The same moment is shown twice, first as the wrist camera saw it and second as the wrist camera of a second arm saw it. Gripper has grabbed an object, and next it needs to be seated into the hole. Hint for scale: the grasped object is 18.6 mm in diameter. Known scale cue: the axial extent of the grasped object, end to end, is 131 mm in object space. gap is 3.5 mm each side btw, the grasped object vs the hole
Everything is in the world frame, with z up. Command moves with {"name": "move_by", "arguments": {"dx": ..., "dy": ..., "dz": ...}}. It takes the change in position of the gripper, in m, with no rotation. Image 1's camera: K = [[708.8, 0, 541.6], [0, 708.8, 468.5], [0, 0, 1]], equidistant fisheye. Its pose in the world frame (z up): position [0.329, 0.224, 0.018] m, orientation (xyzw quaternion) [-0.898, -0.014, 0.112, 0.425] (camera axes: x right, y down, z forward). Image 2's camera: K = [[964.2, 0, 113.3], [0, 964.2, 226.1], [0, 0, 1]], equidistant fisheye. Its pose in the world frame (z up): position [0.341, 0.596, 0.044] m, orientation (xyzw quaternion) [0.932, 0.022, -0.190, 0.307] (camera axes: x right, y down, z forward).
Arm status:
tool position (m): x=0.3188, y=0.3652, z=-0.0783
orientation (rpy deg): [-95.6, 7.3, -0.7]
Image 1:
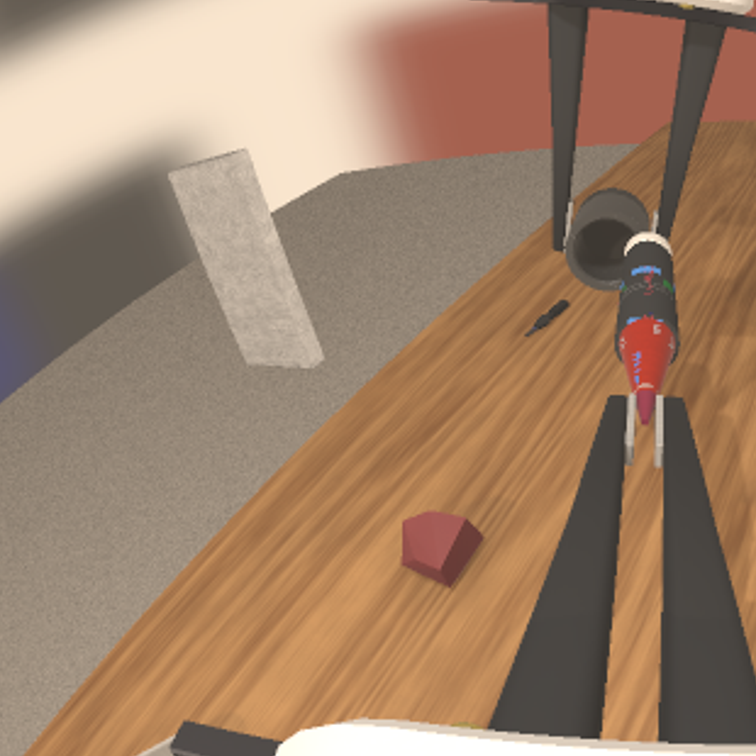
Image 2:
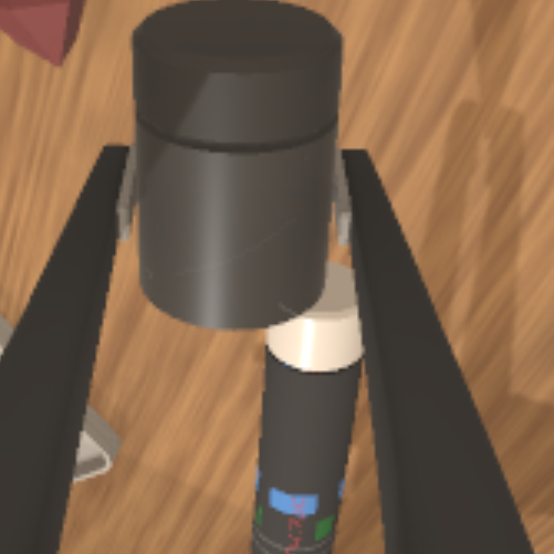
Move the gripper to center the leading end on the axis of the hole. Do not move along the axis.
{"name": "move_by", "arguments": {"dx": -0.0159, "dy": 0.0002, "dz": 0.0026}}
